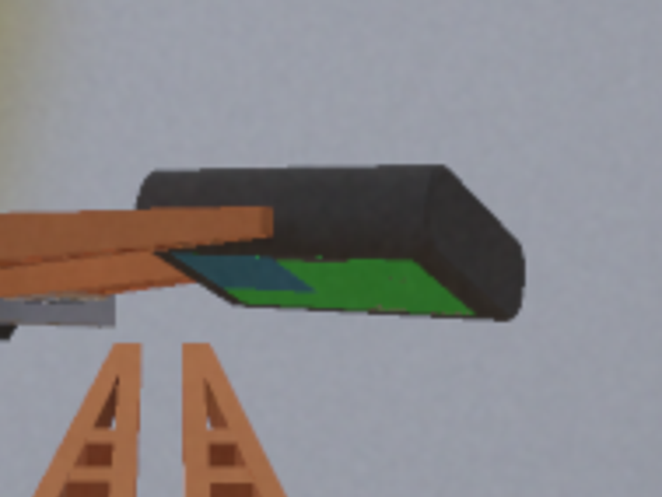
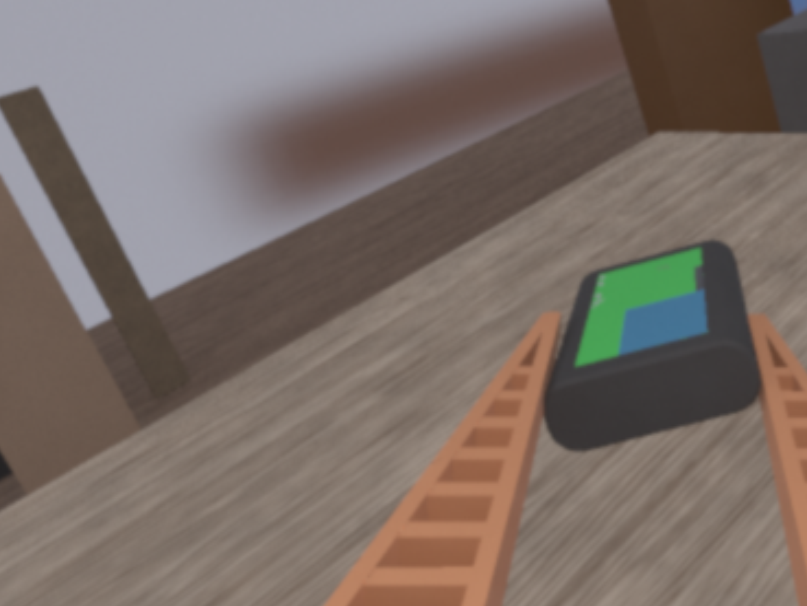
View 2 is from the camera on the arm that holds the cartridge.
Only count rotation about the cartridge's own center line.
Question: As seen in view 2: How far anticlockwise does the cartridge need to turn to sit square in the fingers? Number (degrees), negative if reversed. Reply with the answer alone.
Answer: -17
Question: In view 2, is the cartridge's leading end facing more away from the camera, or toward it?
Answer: away
